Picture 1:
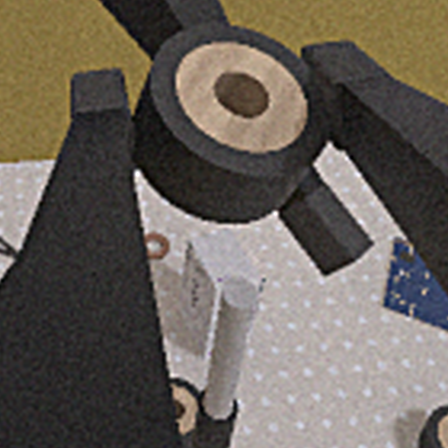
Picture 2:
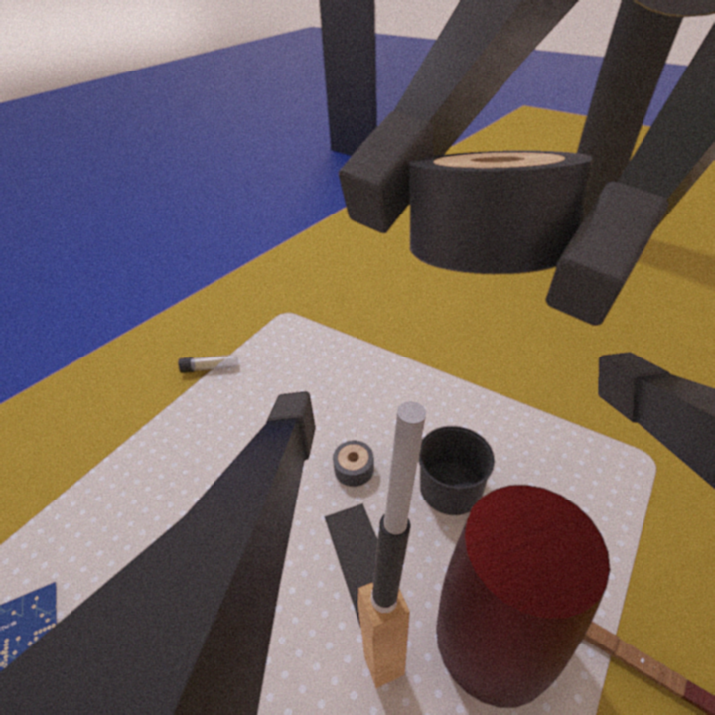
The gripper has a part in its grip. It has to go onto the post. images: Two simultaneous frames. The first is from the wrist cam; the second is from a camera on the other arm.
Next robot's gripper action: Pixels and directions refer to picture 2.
Swing the part's tail end 8° right and 12° to the near side, pivoting on its leading end. Shift the part 11 mm left and 3 mm to the far side. Then push it straight on.
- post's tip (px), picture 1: (239, 292)
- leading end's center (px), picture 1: (211, 148)
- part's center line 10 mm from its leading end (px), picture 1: (228, 117)
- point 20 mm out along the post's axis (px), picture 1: (249, 242)
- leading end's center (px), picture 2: (490, 250)
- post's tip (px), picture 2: (411, 411)
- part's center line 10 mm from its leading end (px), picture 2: (494, 198)
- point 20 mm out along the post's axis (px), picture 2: (419, 358)
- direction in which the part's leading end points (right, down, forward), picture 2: [0.05, 0.89, 0.46]
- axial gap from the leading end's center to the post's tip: 53 mm
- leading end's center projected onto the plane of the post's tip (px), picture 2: (449, 427)
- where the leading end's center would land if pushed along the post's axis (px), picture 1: (192, 300)
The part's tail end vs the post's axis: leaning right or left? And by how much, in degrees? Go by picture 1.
14° right
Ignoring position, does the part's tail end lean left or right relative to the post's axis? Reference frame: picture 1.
right
